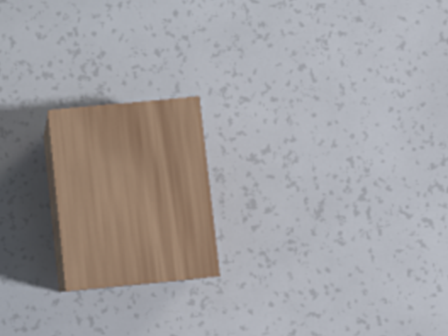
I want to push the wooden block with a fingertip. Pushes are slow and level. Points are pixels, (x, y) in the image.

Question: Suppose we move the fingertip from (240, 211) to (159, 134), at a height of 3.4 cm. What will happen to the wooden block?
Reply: It slides, and turns counterclockwise by about 25° (seen from above).
